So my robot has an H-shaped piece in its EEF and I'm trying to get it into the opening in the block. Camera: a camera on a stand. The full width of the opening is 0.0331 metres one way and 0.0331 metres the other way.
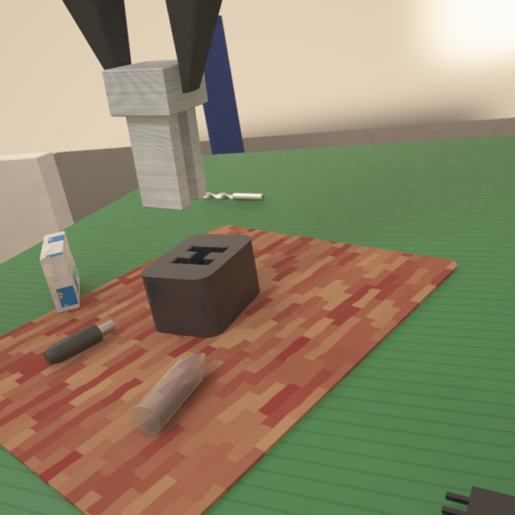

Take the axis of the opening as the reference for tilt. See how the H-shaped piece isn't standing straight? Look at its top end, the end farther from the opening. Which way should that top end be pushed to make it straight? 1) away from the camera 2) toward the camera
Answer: 1

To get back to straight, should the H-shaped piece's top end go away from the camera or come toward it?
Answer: Away

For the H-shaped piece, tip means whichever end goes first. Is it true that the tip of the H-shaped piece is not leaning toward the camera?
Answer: Yes

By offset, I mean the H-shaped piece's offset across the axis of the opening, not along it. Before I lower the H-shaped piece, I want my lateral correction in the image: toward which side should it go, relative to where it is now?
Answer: The right.

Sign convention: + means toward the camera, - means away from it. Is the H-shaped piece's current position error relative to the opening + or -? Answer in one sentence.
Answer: The error is +.

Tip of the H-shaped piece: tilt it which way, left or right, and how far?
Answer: 3° to the right
